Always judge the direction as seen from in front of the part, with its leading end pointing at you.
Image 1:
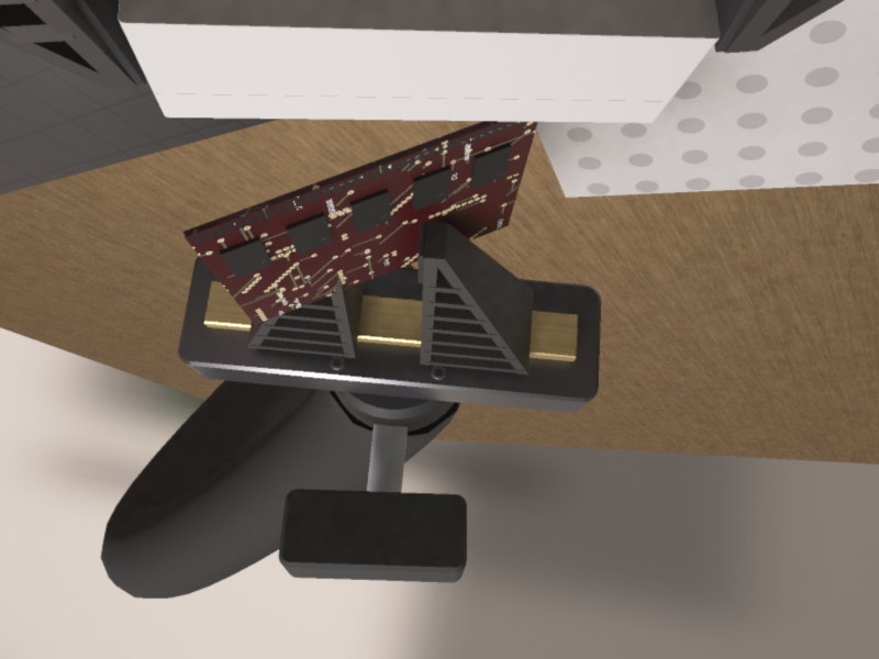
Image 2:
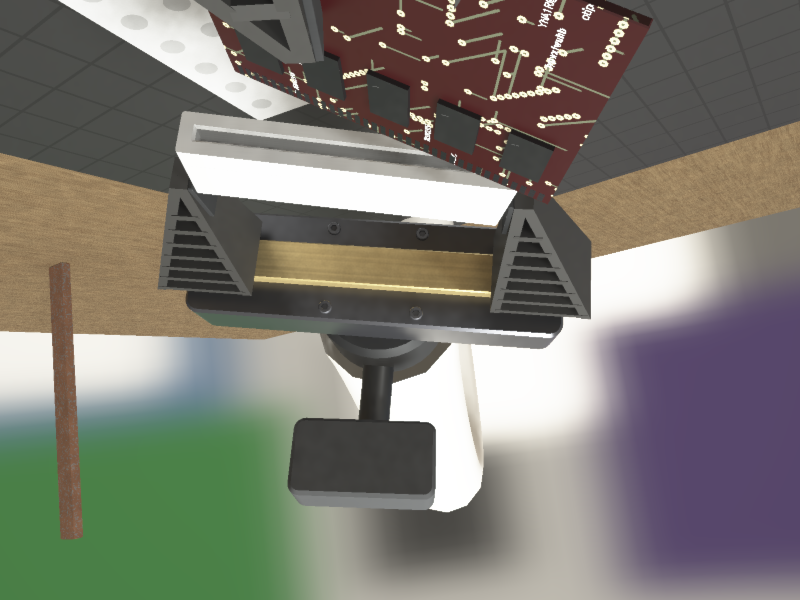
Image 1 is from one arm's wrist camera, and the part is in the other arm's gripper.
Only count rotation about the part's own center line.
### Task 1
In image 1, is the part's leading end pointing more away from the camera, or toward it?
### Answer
Toward

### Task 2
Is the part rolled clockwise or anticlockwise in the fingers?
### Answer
Anticlockwise
